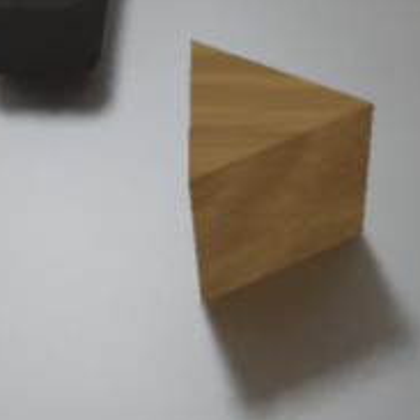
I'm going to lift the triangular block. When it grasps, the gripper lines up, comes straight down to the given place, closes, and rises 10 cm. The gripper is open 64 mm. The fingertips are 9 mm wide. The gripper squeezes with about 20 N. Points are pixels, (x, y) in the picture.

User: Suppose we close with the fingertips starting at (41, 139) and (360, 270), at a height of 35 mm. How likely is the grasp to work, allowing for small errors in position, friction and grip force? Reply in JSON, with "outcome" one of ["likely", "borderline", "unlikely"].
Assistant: {"outcome": "borderline"}
